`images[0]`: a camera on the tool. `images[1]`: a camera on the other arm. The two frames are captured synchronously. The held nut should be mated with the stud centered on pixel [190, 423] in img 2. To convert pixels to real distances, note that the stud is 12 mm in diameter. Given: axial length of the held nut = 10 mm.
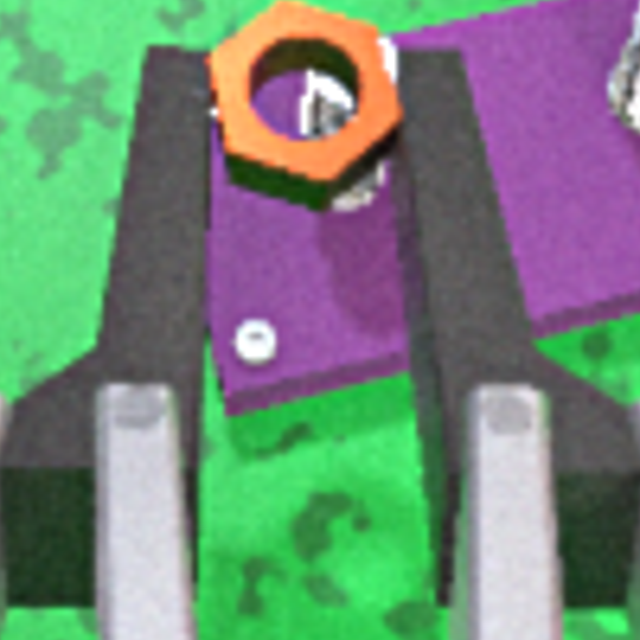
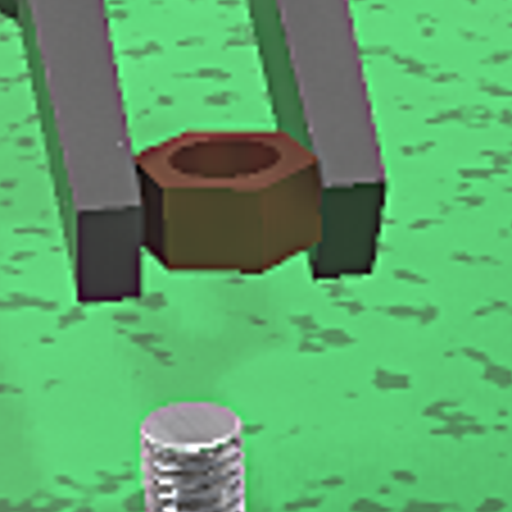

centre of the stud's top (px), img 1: (355, 65)
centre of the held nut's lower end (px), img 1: (301, 124)
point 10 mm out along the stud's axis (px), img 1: (360, 30)
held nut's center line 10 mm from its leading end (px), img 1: (304, 87)
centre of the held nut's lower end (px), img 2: (228, 241)
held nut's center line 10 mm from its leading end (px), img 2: (224, 159)
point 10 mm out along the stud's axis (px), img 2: (186, 343)
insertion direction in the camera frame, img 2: [0.04, 0.88, 0.48]
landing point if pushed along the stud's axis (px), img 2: (233, 361)
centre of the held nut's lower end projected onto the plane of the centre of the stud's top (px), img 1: (297, 176)

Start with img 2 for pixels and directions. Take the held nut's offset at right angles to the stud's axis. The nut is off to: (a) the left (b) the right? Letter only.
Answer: b

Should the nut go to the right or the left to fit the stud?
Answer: It should go to the left.

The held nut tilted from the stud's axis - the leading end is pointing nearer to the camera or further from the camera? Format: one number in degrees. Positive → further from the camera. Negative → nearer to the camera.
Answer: 0

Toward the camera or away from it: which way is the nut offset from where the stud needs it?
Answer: Away

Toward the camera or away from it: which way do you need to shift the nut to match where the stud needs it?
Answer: Toward
